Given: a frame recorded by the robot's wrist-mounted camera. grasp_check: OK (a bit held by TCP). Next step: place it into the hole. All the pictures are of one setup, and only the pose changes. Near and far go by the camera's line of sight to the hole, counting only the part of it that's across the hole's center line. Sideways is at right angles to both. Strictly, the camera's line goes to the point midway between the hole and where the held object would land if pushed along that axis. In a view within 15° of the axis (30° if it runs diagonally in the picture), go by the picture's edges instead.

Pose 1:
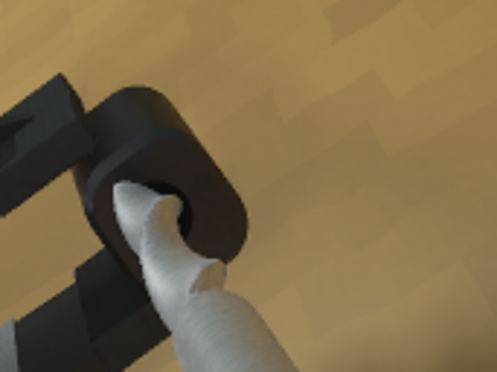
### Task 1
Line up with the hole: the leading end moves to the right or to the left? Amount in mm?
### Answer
Right, 1.1 mm

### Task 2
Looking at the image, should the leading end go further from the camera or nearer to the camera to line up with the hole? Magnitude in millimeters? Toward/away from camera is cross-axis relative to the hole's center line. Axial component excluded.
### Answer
Further, 5.4 mm
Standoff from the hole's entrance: 4.8 mm

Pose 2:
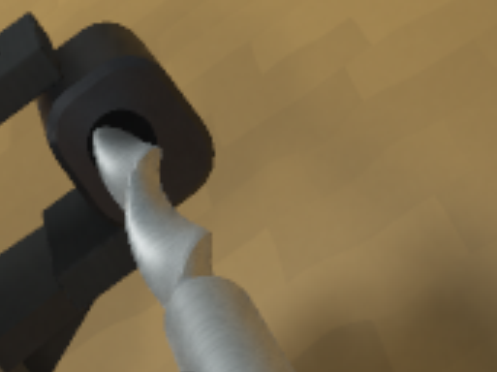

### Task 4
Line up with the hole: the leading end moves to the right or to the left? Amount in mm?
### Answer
0.0 mm

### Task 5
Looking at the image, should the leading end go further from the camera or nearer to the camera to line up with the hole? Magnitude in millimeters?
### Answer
0.0 mm

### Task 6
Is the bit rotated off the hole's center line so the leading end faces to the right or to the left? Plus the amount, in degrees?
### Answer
0°
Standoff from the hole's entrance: 0.2 mm

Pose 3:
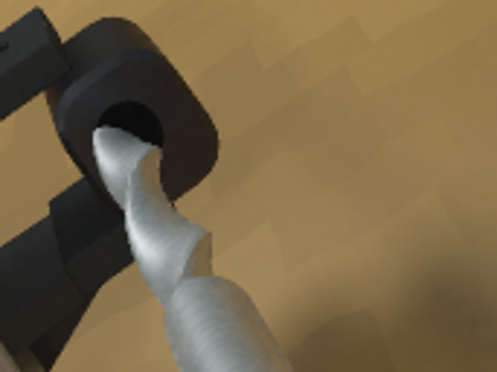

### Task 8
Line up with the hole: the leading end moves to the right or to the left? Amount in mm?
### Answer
Right, 1.7 mm

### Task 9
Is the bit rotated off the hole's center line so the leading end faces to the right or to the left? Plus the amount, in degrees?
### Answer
0°
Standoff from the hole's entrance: 4.0 mm

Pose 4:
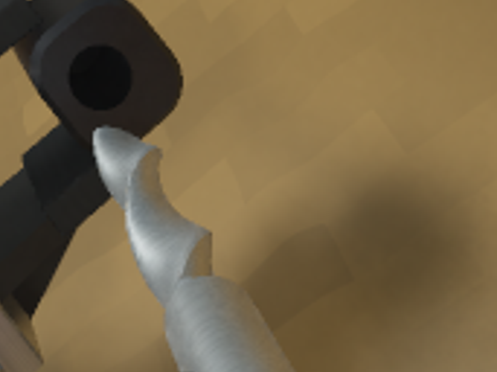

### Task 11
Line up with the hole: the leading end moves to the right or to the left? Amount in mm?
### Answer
Left, 0.5 mm

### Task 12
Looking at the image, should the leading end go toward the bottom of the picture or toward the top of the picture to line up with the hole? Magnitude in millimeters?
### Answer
Up, 7.3 mm

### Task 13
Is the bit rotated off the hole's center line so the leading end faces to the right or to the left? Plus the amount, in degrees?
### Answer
Right, 5°
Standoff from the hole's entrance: 10.8 mm

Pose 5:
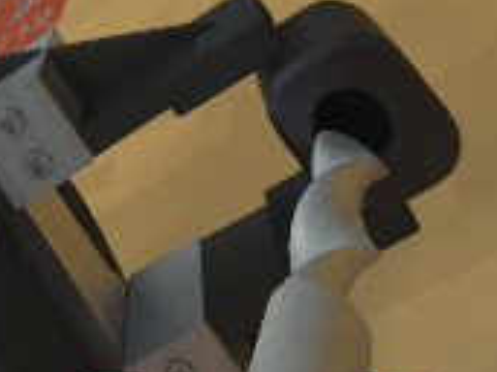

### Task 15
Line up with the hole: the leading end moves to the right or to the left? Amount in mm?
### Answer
Right, 2.1 mm

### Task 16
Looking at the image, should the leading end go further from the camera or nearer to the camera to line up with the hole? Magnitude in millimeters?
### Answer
Nearer, 3.2 mm

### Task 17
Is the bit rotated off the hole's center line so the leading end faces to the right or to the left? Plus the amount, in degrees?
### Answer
Right, 13°
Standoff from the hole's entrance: 1.3 mm

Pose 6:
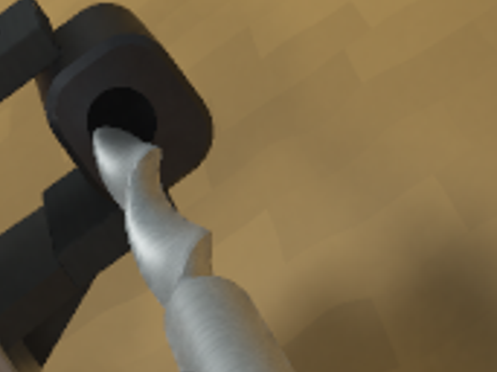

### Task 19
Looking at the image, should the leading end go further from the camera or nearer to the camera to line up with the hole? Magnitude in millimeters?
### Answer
Nearer, 3.2 mm

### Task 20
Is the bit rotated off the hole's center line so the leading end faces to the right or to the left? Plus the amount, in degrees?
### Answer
0°
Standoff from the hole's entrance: 0.1 mm

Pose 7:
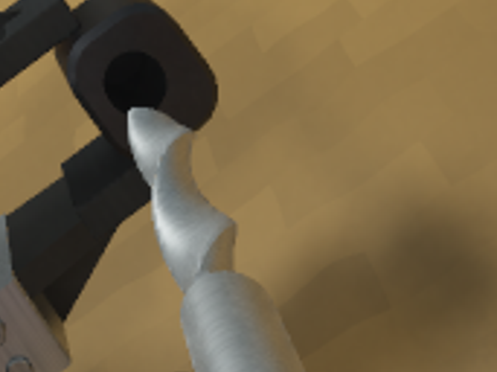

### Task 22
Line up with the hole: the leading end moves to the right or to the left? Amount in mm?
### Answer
0.0 mm

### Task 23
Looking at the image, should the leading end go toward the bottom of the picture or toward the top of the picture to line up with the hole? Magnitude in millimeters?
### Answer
Up, 2.3 mm

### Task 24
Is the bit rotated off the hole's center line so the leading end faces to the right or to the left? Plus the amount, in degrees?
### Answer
Right, 4°
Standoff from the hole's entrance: 16.1 mm
